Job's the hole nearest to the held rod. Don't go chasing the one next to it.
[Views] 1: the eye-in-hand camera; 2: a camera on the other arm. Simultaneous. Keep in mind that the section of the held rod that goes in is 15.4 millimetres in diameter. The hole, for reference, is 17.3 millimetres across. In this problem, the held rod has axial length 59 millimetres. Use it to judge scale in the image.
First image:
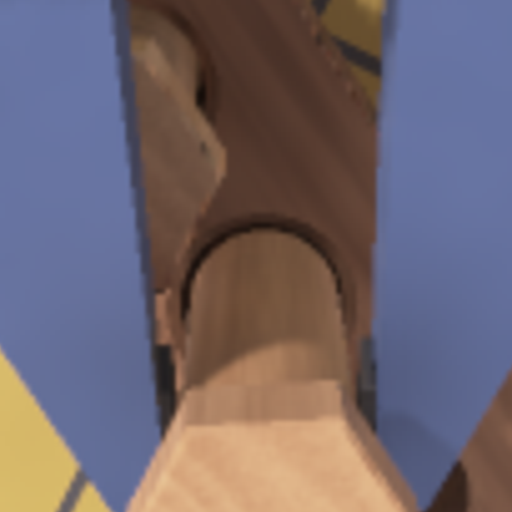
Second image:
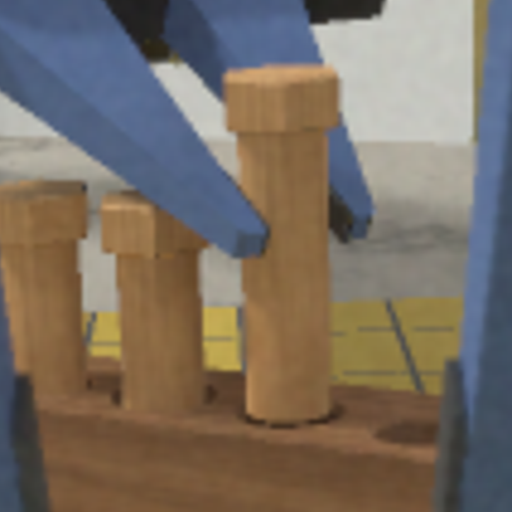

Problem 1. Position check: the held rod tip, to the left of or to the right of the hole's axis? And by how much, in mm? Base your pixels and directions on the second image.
Left, 0.1 mm
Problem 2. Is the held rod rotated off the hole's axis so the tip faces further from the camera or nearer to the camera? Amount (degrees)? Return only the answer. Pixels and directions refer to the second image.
0°
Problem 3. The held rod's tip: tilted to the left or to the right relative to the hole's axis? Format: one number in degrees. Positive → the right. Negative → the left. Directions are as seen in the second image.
0
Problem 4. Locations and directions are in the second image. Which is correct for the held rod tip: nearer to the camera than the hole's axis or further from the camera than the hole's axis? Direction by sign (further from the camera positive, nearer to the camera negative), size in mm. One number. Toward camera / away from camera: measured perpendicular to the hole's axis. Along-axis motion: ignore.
0.7
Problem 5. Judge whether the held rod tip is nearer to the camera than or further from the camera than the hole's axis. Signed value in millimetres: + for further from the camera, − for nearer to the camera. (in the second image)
0.7
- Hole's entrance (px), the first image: [261, 308]
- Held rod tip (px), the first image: [264, 302]
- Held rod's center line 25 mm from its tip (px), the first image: [266, 386]
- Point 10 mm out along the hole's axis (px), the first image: [262, 339]
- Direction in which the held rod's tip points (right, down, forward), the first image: [0.02, -0.40, 0.91]
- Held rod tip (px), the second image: [289, 409]
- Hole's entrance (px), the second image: [290, 411]
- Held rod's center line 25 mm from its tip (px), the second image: [285, 271]
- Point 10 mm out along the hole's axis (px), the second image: [288, 356]
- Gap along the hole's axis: 0.2 mm
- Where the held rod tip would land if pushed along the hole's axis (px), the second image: [289, 410]
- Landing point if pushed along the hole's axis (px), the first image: [264, 302]
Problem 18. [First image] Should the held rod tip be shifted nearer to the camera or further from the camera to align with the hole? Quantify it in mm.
Further, 0.6 mm
